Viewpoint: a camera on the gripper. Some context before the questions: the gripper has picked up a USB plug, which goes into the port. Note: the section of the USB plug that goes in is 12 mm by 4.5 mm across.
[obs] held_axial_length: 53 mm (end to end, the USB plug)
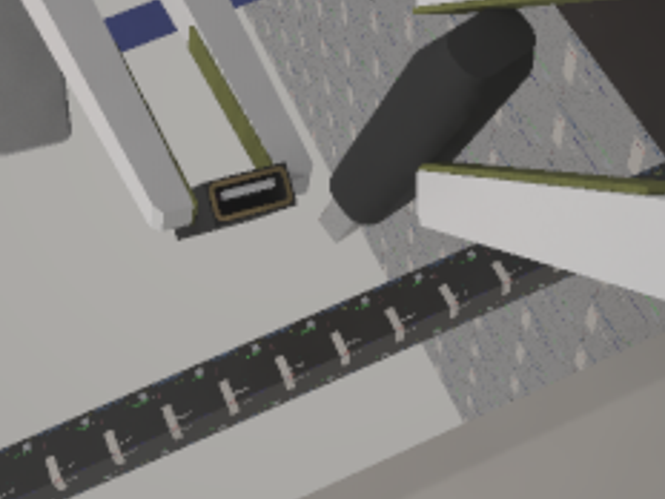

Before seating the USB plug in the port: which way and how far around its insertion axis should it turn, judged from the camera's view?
clockwise 17°

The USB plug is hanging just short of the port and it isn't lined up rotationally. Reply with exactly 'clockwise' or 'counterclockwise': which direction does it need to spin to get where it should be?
clockwise

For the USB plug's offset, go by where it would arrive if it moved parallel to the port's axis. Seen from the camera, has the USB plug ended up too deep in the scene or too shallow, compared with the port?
Too deep

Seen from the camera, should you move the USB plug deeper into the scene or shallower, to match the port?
Shallower

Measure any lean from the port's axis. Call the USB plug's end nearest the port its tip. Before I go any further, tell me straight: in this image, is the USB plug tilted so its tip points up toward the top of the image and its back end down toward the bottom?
No

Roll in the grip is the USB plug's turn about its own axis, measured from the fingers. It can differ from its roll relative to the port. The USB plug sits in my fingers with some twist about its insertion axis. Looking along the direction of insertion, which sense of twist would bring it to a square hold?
Clockwise

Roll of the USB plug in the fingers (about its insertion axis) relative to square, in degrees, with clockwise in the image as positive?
-31°

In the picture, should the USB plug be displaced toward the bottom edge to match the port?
No
